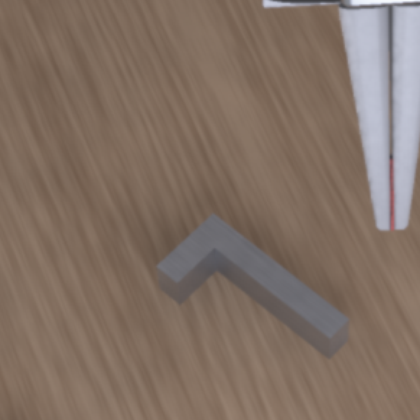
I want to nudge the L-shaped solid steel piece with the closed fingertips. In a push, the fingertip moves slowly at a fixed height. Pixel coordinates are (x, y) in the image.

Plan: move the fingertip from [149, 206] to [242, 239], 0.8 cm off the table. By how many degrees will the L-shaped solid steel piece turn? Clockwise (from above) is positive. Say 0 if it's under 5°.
15
